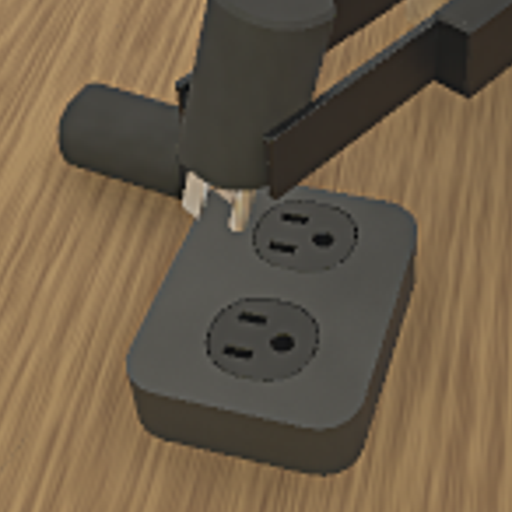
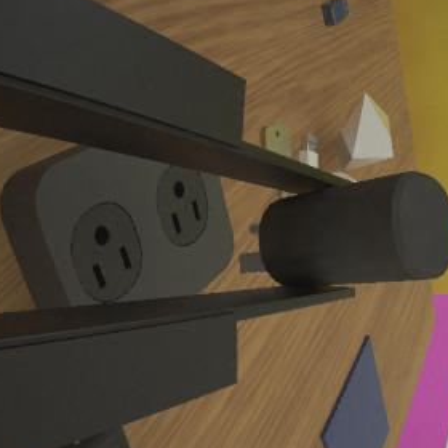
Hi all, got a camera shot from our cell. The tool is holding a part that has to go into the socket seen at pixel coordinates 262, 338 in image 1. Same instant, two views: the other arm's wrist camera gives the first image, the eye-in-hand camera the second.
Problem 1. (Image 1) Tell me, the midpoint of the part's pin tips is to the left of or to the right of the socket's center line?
left

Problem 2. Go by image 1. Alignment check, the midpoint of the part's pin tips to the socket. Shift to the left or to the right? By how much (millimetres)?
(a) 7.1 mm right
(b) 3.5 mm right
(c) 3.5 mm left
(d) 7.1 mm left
a

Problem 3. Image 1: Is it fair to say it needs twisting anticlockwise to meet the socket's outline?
Yes

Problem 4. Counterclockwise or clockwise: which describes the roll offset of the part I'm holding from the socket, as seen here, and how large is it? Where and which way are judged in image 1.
Clockwise, 27°.

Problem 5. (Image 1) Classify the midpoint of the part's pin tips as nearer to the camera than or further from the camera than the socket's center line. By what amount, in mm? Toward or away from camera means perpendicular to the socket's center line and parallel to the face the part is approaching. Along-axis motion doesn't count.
further, 14.8 mm

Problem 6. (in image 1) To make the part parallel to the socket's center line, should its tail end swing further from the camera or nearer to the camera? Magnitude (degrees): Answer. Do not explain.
nearer, 6°

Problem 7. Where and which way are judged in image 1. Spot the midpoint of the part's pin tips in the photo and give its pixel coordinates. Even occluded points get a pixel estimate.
(221, 215)

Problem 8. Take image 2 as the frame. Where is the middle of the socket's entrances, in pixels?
(183, 204)

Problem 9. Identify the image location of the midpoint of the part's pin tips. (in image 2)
(254, 248)

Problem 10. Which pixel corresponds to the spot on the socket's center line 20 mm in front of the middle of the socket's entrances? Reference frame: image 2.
(226, 202)

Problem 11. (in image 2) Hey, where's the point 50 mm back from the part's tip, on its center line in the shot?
(379, 231)

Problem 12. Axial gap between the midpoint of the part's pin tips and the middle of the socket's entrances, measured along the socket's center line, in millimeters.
35.2 mm

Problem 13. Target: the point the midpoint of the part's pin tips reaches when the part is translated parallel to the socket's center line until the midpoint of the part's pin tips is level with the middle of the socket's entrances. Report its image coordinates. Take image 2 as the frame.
(175, 246)

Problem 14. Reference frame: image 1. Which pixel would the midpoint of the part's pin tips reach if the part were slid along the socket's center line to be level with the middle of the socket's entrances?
(233, 301)

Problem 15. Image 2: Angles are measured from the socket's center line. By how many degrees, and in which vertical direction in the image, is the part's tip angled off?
7° down
